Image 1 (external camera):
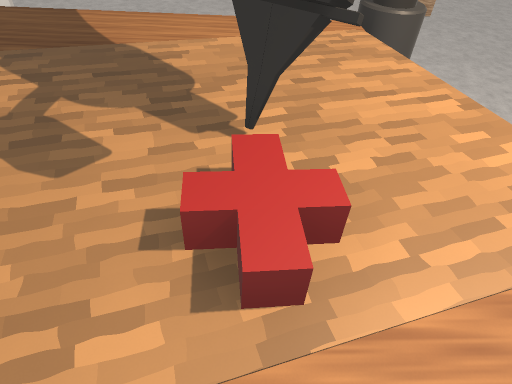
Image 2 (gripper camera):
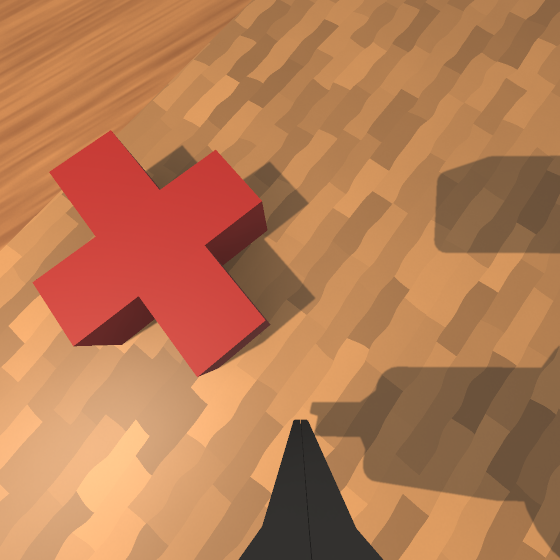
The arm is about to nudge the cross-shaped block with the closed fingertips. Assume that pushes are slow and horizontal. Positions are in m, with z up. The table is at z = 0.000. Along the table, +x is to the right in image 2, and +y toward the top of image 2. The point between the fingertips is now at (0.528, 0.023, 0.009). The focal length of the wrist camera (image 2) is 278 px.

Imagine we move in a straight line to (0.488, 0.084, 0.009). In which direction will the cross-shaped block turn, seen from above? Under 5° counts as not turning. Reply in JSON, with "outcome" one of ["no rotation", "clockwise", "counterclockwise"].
{"outcome": "counterclockwise"}
